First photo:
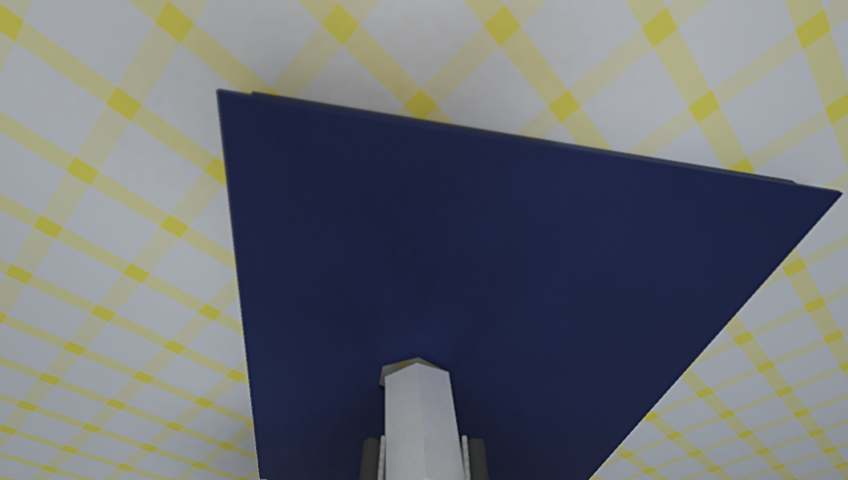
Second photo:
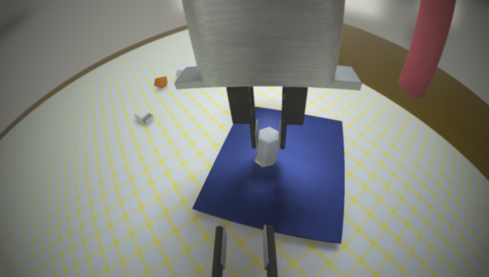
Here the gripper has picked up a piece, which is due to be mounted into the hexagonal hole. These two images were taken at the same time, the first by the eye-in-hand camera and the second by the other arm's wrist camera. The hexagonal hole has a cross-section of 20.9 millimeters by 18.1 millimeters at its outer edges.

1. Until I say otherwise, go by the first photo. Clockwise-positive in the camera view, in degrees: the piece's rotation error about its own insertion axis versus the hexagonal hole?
-10°
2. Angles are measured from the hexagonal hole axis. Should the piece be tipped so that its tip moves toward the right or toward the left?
Its tip should move toward the right.
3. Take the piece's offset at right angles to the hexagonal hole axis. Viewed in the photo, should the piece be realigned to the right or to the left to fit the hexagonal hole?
Left
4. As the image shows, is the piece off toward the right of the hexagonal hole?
Yes
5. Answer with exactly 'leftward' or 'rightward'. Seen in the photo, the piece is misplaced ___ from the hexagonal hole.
rightward
